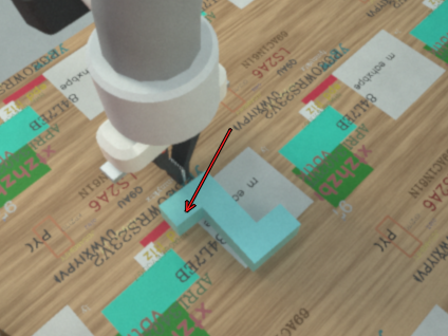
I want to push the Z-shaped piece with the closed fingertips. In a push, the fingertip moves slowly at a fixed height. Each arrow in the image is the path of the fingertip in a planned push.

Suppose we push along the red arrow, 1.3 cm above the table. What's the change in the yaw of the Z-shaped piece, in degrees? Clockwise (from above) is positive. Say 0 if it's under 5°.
-38
